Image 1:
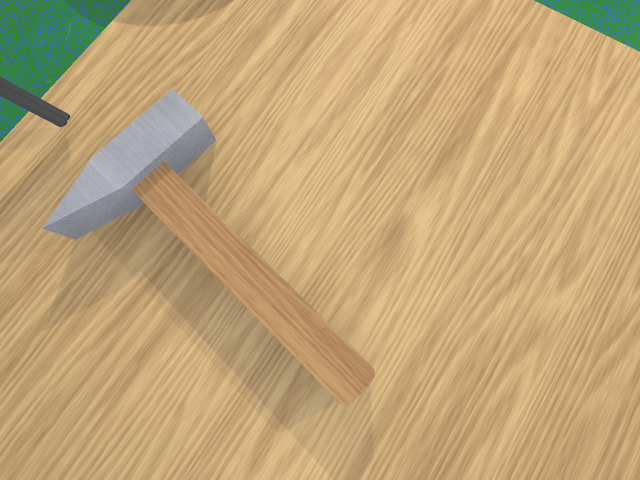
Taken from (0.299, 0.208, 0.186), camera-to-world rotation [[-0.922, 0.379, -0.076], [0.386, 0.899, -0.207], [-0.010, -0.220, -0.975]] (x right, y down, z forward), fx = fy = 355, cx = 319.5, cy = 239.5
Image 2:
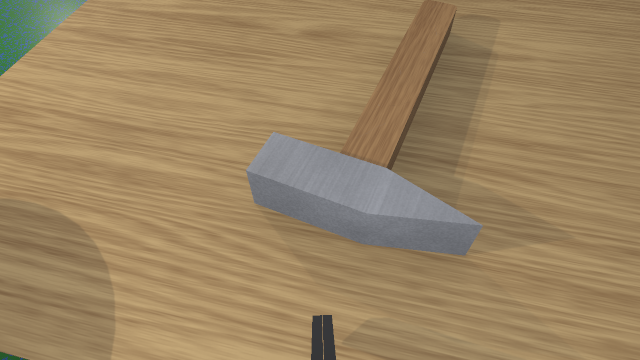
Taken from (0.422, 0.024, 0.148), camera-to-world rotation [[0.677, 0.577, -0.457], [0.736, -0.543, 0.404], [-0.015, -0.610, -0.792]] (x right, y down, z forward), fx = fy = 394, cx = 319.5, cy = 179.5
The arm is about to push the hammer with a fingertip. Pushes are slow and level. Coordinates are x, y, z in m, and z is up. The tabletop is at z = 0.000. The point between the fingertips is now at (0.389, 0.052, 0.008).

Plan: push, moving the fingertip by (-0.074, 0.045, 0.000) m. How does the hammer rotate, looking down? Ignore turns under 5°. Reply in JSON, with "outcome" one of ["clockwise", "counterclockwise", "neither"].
{"outcome": "clockwise"}
